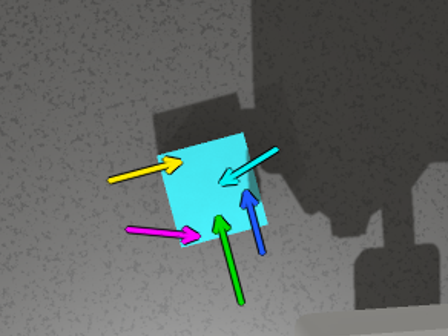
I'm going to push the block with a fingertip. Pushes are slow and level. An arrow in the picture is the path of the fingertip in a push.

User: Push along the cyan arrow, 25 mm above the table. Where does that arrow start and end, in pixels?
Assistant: From (276, 149) to (222, 182)

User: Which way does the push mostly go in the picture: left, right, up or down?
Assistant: left

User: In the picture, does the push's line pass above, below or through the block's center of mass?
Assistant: Through it

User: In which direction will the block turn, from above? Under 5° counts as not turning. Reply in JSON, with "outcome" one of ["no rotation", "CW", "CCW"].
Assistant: {"outcome": "no rotation"}
